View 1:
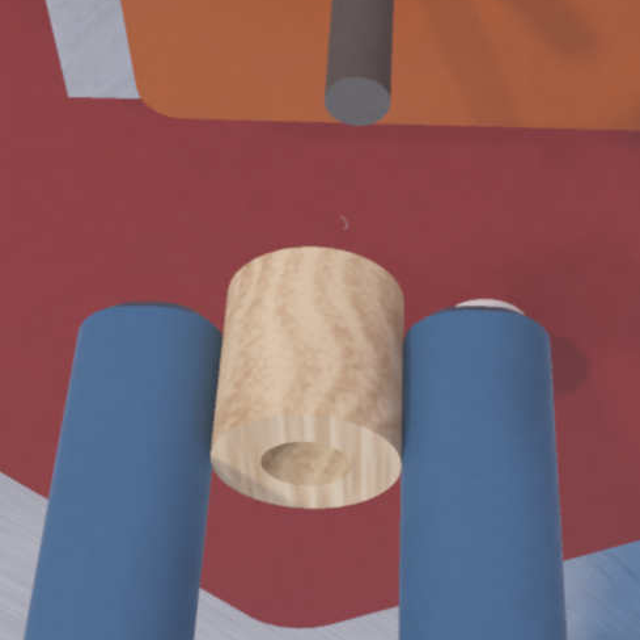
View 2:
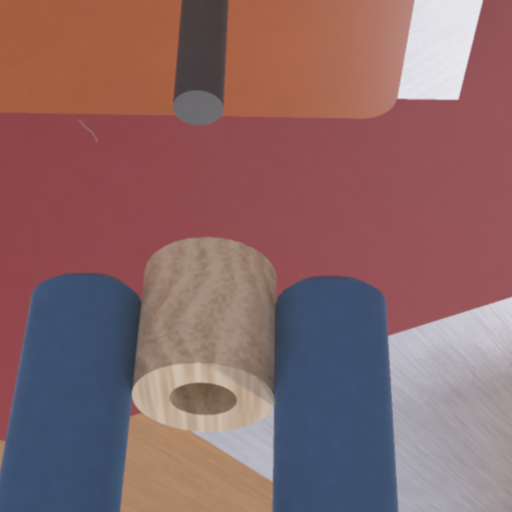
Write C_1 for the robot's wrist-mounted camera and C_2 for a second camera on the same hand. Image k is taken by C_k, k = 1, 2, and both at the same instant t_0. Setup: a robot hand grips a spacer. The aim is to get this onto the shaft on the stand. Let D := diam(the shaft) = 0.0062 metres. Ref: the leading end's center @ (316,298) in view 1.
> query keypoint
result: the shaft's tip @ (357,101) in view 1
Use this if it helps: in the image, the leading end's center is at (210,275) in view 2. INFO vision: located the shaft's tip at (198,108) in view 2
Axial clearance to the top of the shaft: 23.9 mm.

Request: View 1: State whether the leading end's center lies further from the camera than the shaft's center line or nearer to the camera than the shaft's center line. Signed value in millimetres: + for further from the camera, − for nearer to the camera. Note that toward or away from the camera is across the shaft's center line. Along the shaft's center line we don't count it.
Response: -1
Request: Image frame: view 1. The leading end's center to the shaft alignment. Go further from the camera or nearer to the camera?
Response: Further
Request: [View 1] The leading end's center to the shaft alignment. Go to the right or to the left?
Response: Right
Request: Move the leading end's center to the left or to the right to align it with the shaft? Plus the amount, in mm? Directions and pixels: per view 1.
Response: 3 mm right
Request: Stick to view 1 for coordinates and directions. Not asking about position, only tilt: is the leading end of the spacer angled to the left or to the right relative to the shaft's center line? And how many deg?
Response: 0 deg
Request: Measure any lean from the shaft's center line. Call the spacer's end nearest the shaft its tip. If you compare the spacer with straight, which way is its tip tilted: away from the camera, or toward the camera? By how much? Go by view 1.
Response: Toward the camera, 2 degrees
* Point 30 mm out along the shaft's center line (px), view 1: (343,365)
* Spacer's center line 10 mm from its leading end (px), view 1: (309,402)
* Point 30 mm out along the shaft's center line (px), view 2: (184,318)
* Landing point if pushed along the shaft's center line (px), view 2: (218,113)
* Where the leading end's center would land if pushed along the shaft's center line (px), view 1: (330,94)
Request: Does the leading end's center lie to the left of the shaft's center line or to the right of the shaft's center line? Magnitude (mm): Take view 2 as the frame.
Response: 3 mm right
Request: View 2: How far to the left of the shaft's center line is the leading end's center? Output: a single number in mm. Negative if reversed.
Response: -3
